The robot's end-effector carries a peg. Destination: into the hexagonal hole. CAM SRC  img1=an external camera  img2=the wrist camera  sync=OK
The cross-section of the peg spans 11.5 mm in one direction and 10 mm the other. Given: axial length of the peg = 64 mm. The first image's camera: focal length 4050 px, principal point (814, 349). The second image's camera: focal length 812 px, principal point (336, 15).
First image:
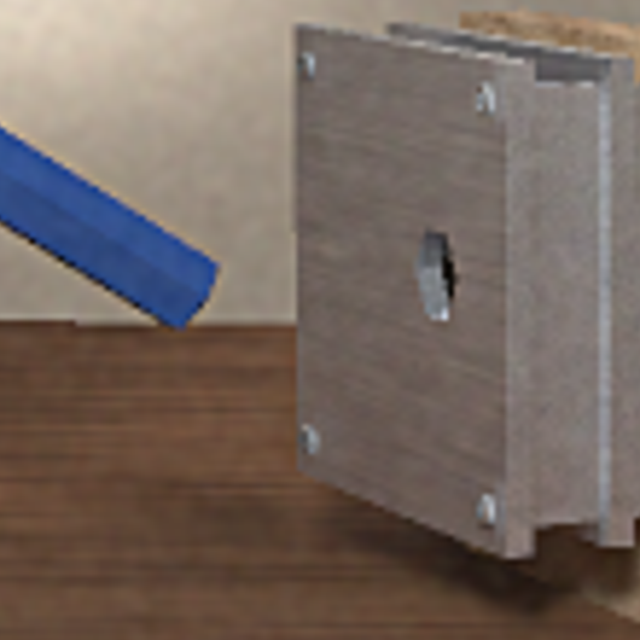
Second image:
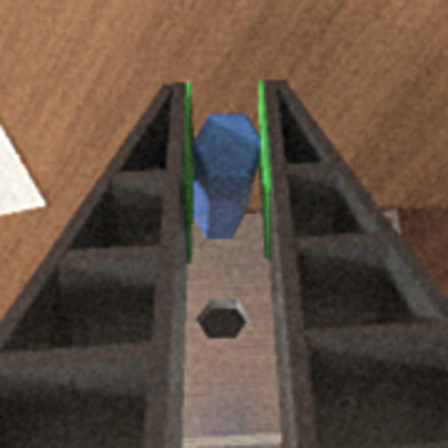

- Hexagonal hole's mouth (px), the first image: (435, 274)
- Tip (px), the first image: (195, 296)
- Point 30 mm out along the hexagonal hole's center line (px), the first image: (226, 287)
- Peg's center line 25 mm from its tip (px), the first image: (36, 198)
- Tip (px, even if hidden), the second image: (219, 216)
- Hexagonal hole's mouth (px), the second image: (222, 318)
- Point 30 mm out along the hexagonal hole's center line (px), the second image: (220, 234)
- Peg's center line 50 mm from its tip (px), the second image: (225, 164)
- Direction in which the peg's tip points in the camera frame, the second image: [-0.15, 0.40, 0.90]
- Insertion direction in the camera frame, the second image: [-0.05, 0.84, 0.54]
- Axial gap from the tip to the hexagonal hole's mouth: 34.4 mm
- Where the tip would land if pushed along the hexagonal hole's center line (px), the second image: (222, 314)
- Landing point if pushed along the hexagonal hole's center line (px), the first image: (436, 281)
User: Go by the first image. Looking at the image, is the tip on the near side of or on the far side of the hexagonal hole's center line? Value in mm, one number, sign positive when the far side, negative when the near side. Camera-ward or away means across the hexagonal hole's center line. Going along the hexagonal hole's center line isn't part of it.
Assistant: 0.1
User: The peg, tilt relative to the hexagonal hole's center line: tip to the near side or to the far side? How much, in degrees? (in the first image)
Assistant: Far side, 1°
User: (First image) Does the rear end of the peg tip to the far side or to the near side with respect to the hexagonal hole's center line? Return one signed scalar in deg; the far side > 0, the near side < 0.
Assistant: -1
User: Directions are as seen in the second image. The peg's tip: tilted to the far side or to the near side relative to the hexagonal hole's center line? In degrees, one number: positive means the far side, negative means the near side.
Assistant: 34
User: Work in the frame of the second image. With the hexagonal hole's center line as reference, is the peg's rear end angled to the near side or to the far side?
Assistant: Near side
